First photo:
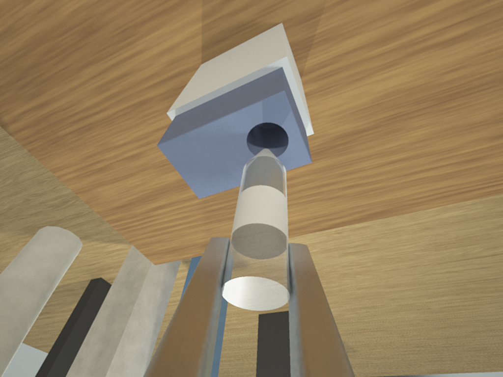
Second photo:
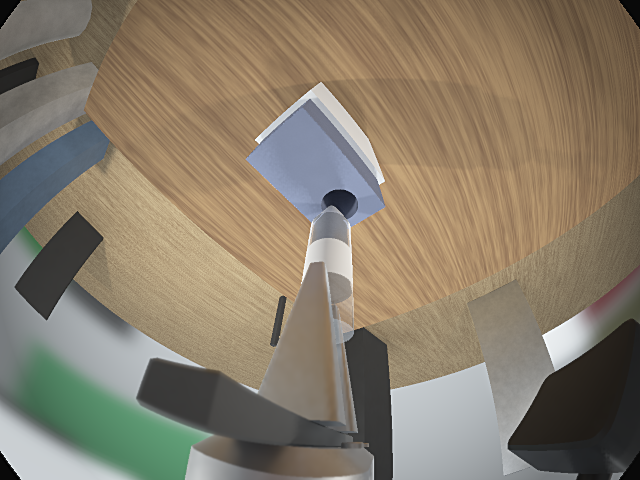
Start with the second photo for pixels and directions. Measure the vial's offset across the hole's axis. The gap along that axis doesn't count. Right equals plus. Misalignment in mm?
-4.8 mm
